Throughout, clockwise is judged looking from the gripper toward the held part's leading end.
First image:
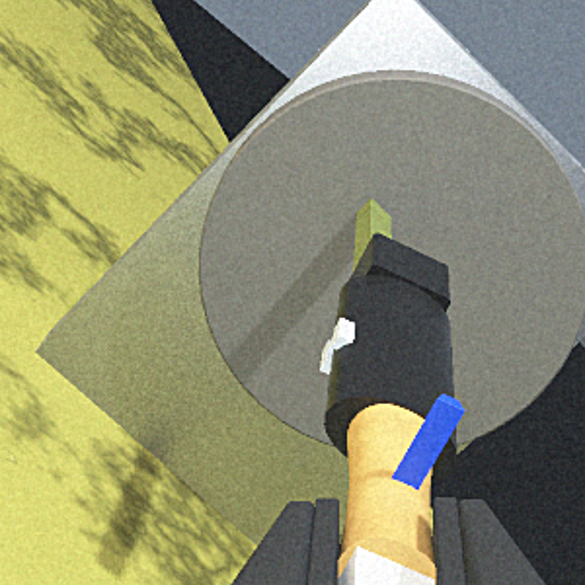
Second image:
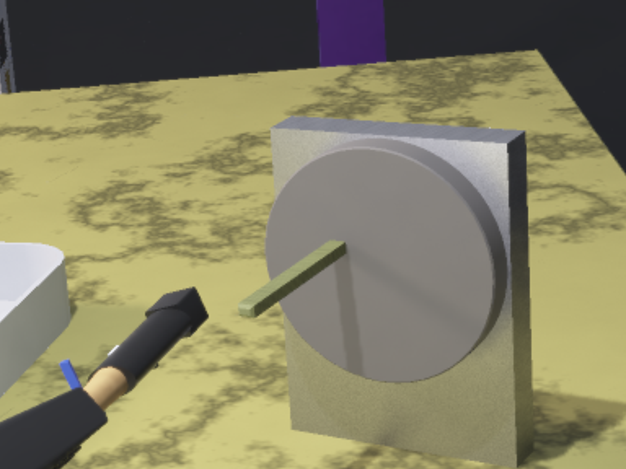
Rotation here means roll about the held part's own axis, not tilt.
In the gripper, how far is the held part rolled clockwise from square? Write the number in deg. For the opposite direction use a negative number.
27
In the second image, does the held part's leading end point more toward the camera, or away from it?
away
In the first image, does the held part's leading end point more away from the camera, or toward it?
away
